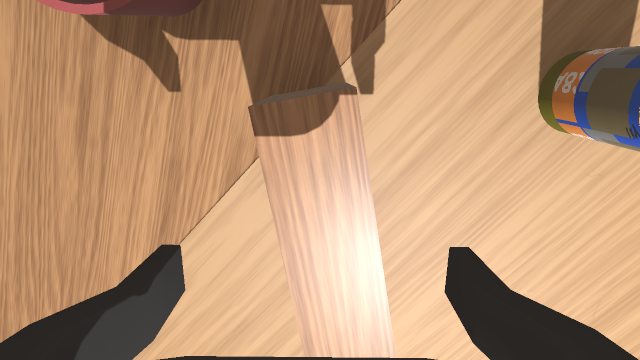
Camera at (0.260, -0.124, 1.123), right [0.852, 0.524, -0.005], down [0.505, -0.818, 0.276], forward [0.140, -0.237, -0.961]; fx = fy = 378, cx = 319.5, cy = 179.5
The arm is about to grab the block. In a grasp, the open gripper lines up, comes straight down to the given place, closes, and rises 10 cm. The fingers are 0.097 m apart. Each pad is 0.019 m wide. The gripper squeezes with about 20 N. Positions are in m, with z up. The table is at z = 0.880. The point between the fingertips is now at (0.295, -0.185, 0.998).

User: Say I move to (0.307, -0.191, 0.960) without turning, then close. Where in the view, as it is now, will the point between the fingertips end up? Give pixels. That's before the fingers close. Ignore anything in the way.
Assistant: (330, 250)

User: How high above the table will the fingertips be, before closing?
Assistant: 0.080 m

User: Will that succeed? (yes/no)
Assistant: no
